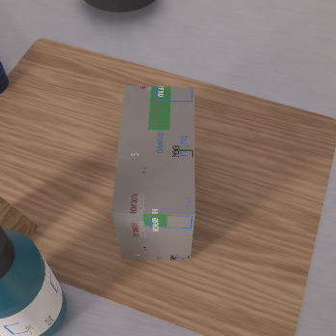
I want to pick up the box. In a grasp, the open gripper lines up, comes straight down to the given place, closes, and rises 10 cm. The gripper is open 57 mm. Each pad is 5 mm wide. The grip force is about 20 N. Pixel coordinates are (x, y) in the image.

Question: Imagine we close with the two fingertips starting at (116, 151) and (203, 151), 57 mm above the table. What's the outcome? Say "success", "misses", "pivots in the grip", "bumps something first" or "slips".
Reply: success
